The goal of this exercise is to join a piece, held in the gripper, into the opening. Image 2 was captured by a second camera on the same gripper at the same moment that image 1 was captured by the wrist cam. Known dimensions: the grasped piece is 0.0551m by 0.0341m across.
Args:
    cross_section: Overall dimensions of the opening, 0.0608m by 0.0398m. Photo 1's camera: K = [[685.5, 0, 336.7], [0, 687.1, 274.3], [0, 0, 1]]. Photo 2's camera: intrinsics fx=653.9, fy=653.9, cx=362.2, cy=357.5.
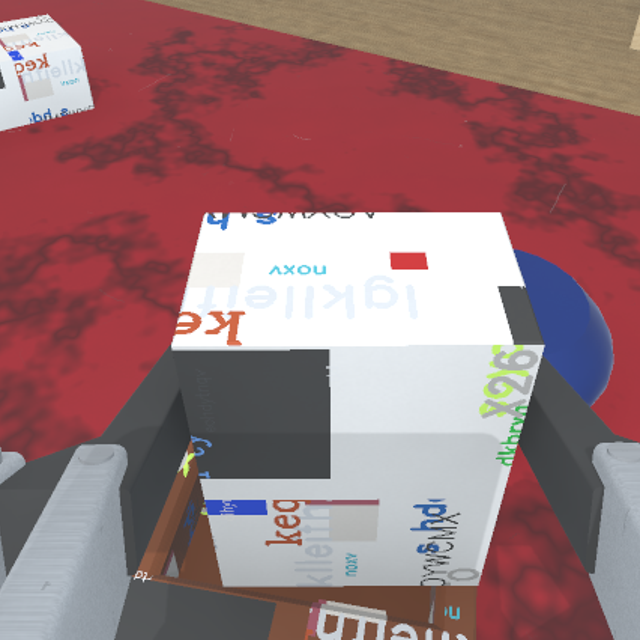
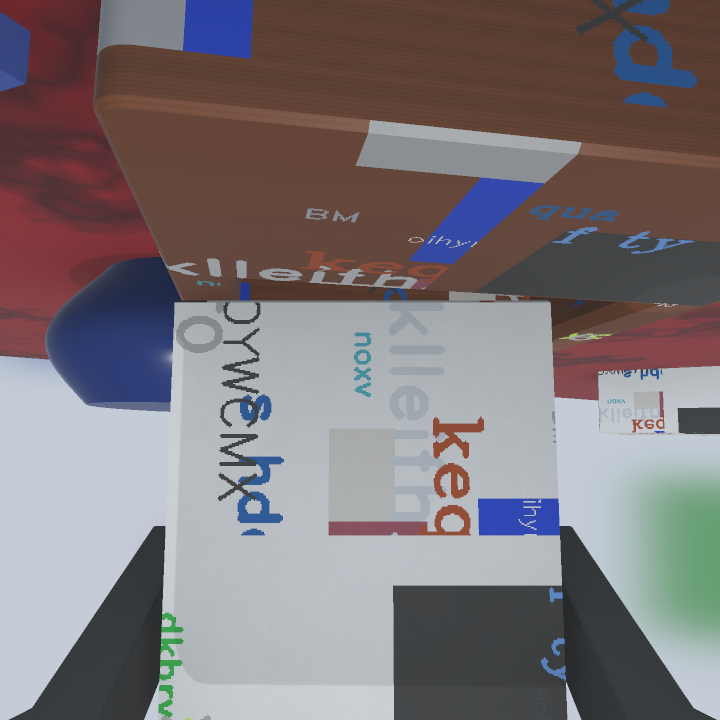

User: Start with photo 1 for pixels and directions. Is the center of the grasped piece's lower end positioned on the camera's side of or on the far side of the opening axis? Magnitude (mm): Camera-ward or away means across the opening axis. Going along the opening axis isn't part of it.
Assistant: 1.0 mm to the camera's side
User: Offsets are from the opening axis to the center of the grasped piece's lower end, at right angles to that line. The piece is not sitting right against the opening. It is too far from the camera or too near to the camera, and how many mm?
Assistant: Too near to the camera, by 1.0 mm.
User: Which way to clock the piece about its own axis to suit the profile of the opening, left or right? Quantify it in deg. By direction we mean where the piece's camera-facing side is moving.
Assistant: 10° left
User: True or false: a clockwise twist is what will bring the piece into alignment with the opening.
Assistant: True
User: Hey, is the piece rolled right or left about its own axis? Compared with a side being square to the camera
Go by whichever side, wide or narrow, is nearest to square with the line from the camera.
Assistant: right
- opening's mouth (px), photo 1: (311, 512)
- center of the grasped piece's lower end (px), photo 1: (349, 515)
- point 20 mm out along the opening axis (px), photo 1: (311, 461)
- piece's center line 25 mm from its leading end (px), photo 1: (350, 450)
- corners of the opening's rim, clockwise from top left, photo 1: (213, 426), (443, 461), (435, 619), (158, 570)
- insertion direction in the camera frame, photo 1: [-0.02, 0.77, 0.63]
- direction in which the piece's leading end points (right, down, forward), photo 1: [0.00, 0.77, 0.64]
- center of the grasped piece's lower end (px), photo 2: (362, 322)
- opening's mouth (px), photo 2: (413, 320)
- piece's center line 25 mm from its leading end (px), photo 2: (362, 468)
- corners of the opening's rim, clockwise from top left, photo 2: (234, 281), (639, 306), (529, 344), (238, 330)
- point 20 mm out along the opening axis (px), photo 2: (412, 435)
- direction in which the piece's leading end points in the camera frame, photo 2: [0.00, -0.99, 0.14]
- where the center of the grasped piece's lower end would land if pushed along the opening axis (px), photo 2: (362, 317)
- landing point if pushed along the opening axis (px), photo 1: (349, 517)
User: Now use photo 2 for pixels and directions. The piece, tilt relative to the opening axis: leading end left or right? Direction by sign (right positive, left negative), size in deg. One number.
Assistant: -1
